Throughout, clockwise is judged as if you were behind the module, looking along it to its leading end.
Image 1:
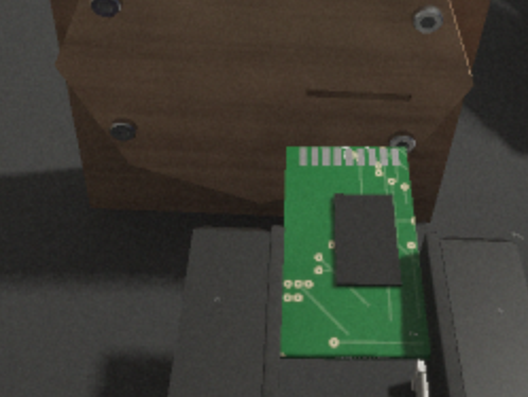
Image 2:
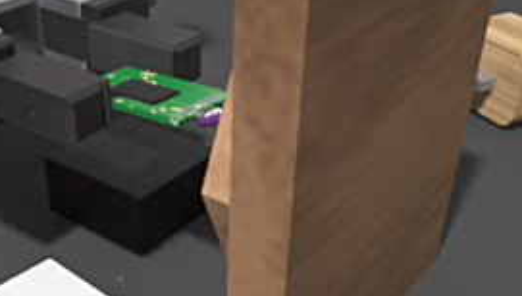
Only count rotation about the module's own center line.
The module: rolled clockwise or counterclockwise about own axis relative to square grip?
counterclockwise
